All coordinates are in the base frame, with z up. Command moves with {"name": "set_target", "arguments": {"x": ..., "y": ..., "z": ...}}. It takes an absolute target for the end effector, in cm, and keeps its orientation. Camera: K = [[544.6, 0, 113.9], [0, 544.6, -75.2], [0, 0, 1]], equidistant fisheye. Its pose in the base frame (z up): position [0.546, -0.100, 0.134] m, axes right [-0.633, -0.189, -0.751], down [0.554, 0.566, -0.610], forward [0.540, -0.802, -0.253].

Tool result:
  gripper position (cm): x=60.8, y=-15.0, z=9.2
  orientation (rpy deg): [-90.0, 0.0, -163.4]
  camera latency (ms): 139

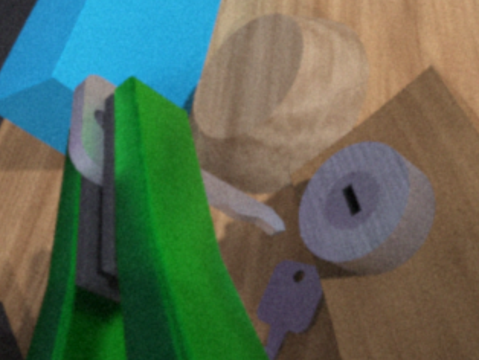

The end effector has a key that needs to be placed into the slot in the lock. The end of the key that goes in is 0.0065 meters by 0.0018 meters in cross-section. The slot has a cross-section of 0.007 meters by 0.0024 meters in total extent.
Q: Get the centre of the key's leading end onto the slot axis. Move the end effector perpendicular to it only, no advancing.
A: {"name": "set_target", "arguments": {"x": 59.6, "y": -15.5, "z": 9.2}}
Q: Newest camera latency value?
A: 139 ms
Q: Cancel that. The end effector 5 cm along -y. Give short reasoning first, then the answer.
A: Now at x=60.8, y=-15.0, z=9.2
Move by x=0.0, y=-5.0, z=0.0
x: 60.8 + 0.0 = 60.8
y: -15.0 - 5.0 = -20.0
z: 9.2 + 0.0 = 9.2
Answer: {"name": "set_target", "arguments": {"x": 60.8, "y": -20.0, "z": 9.2}}
